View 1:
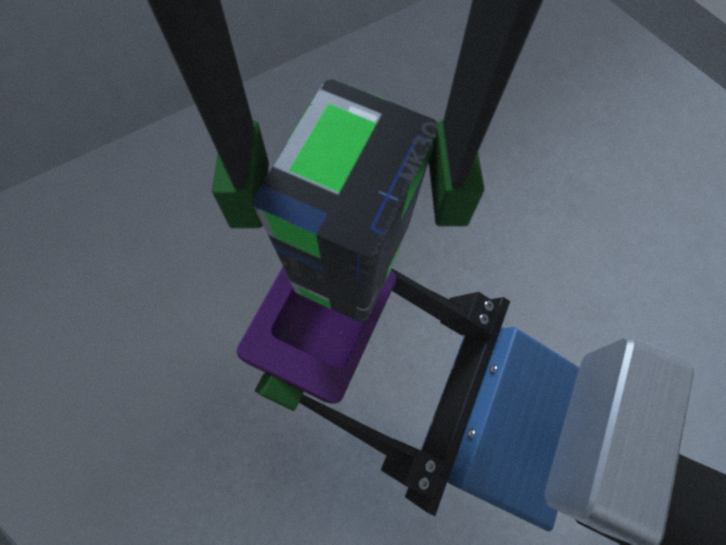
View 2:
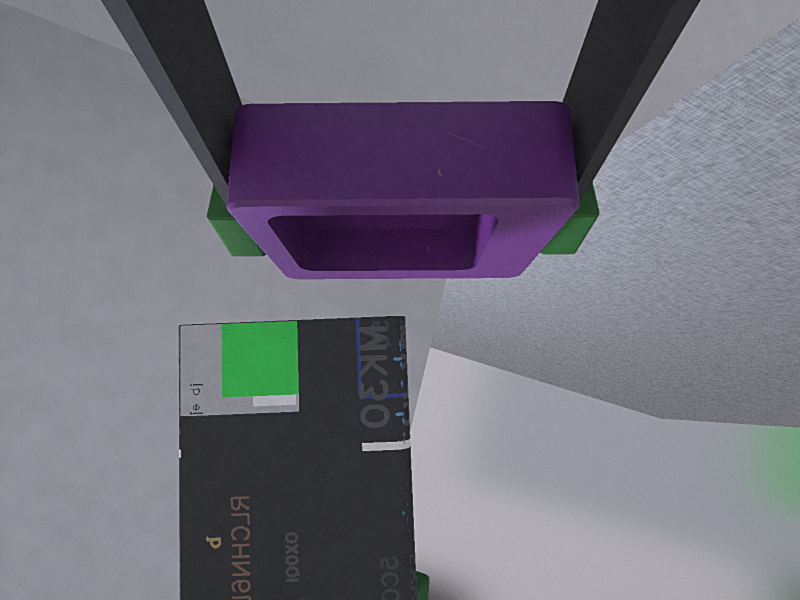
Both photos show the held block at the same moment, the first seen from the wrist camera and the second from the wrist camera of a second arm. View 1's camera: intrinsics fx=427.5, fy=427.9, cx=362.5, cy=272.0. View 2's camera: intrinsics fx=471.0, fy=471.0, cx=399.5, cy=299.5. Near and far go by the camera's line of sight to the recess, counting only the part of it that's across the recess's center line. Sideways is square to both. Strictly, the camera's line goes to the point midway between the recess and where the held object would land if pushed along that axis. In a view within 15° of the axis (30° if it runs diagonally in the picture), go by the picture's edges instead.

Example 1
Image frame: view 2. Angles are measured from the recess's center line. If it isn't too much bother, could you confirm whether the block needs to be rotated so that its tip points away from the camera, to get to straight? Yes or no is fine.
Yes
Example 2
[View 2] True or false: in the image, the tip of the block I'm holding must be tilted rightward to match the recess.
True
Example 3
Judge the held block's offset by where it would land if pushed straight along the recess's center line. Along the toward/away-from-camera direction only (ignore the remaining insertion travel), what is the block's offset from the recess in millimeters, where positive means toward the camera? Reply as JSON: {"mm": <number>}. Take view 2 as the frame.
{"mm": -2.2}
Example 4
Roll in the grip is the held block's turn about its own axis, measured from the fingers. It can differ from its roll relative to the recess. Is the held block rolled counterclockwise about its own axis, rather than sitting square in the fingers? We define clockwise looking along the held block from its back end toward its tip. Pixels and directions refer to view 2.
No
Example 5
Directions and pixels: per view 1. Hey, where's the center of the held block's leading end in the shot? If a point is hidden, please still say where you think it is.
(350, 263)
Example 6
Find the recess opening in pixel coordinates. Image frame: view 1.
(328, 306)
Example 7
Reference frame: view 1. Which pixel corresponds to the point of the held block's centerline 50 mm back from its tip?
(349, 212)
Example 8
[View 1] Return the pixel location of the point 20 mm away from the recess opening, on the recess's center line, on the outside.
(333, 297)
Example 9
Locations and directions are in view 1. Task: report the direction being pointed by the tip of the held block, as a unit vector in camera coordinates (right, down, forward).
[-0.02, 0.31, 0.95]
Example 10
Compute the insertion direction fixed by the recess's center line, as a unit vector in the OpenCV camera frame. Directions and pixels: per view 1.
[-0.18, 0.27, 0.95]
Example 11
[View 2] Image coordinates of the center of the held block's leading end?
(307, 323)
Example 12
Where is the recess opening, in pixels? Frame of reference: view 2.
(385, 247)
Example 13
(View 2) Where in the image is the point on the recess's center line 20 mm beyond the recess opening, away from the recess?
(385, 332)
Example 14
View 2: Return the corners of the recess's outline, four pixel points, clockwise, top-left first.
(262, 215), (502, 214), (474, 270), (302, 271)
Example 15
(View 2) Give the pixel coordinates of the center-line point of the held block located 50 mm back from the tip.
(313, 556)
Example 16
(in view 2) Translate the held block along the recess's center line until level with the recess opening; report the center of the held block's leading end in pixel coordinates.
(310, 248)
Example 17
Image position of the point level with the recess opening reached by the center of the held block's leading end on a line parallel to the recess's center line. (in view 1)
(344, 274)
